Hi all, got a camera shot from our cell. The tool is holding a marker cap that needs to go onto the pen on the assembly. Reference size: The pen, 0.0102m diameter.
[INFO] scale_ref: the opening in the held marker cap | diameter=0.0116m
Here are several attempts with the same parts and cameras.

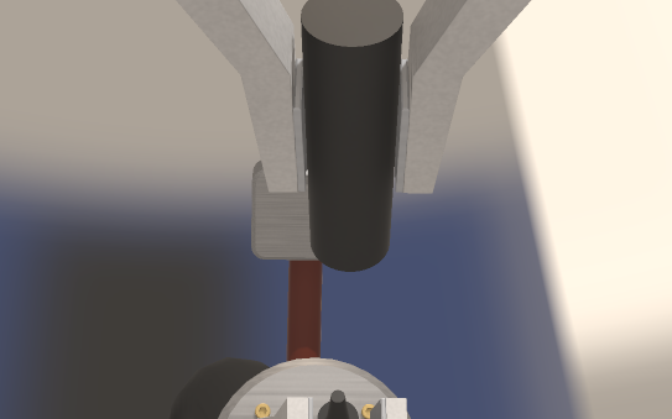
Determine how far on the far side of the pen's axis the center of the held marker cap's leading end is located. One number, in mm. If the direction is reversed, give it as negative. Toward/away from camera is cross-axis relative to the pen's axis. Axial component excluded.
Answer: 1
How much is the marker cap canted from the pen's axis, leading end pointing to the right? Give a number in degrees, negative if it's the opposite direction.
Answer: 0.0
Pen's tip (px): (337, 396)

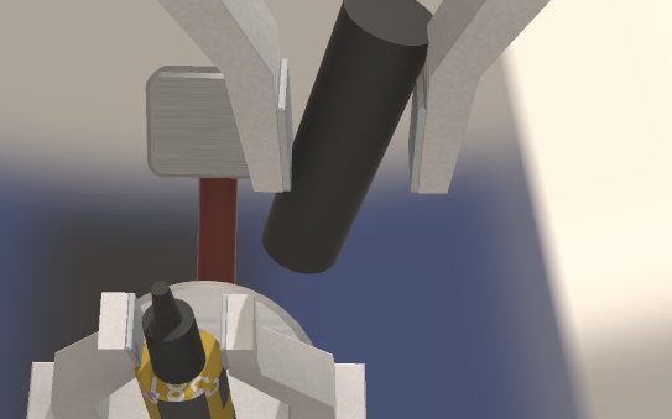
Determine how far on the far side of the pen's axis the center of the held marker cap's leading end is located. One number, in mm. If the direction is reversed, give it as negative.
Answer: 2
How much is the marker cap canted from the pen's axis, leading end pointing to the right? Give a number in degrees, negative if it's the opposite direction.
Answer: -17.9
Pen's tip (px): (159, 288)

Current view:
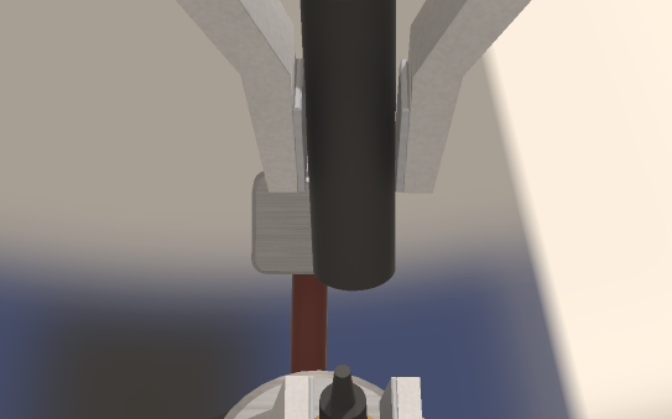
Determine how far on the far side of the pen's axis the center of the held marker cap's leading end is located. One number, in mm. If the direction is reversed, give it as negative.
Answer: 0
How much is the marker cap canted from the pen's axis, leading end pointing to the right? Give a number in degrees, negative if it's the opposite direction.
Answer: 0.7
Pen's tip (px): (342, 371)
